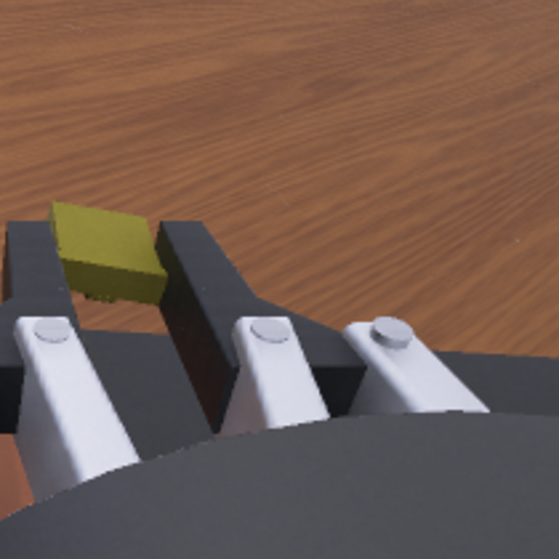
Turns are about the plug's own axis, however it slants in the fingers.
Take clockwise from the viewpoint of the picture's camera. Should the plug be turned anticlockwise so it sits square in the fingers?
yes

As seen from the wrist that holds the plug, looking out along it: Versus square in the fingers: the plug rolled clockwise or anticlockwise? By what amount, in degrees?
8° clockwise

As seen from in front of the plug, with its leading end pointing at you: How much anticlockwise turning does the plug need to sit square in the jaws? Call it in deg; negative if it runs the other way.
-8
